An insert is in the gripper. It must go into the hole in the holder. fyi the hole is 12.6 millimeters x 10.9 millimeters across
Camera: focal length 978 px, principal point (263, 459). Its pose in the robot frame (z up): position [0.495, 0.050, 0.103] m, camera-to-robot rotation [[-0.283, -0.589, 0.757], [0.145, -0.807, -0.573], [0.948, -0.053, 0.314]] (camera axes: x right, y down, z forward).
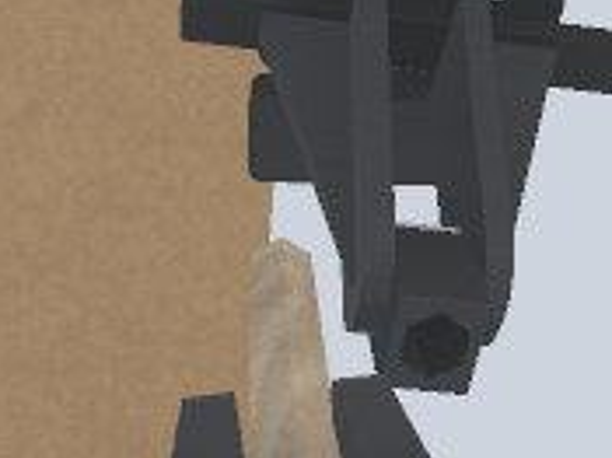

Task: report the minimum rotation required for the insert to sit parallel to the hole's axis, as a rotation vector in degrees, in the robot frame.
[-1, 1, 4]
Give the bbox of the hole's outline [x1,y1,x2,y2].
[399, 316, 469, 378]
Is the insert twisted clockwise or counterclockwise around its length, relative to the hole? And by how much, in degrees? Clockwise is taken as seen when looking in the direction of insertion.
6° counterclockwise
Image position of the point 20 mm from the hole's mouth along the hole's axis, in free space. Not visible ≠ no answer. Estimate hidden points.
(454, 411)
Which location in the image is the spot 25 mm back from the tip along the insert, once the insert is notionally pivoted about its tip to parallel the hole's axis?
(284, 345)
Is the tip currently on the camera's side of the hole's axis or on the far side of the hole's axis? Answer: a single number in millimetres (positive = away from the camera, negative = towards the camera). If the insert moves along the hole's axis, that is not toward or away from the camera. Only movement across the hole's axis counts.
-20
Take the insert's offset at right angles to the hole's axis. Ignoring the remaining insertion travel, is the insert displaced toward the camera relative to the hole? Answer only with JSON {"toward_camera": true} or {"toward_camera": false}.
{"toward_camera": true}
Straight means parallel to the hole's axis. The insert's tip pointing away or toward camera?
away
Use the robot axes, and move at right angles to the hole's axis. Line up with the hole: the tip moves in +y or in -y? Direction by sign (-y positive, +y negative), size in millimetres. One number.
11
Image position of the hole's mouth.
(434, 347)
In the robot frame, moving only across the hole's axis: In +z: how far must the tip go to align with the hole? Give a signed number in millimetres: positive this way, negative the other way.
27
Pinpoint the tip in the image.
(280, 269)
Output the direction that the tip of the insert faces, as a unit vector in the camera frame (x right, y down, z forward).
[-0.01, -0.52, 0.86]
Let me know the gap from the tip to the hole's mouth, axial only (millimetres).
1
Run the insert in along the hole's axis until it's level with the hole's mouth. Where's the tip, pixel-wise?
(280, 267)
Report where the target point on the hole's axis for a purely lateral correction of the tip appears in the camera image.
(434, 349)
